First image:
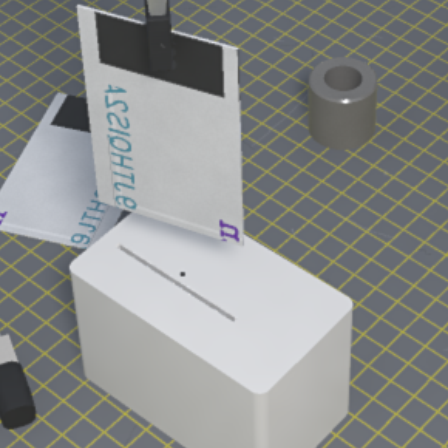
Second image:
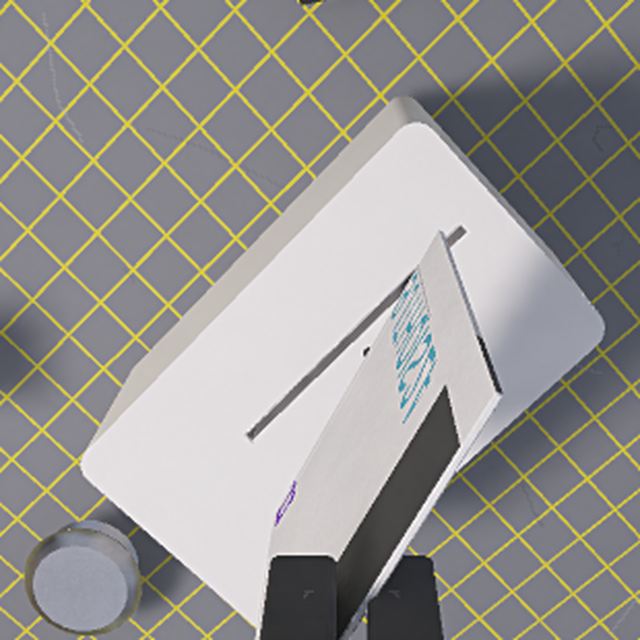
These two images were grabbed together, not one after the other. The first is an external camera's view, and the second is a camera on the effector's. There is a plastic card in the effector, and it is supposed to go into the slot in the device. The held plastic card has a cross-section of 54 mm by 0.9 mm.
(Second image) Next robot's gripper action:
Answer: Roll the plastic card 16° clockwise, as seen from its tail end. Then slide it straight in.
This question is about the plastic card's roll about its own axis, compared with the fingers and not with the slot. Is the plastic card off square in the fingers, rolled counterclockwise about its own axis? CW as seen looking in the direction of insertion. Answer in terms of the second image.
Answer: no
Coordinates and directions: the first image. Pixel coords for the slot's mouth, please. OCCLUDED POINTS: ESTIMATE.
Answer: (175, 281)
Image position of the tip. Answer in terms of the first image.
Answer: (170, 223)
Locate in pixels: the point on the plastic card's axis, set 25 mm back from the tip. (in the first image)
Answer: (166, 170)
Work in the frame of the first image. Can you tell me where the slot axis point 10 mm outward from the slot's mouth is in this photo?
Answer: (173, 261)
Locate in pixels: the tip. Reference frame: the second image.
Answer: (354, 380)
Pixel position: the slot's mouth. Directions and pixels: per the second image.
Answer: (353, 337)
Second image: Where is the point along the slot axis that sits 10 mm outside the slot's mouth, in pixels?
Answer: (353, 351)
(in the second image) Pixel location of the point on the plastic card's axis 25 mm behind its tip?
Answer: (354, 429)
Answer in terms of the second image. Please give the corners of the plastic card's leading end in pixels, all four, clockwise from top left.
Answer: (434, 237), (439, 240), (282, 511), (277, 508)
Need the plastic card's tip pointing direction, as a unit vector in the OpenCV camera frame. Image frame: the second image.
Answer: [0.00, -0.43, 0.90]
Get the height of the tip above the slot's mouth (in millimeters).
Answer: 29.1
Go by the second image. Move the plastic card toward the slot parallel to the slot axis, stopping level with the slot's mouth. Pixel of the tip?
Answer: (354, 335)
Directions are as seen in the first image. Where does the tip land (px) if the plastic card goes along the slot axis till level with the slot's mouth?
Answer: (174, 280)
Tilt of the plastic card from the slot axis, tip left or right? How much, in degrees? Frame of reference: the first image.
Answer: 0°
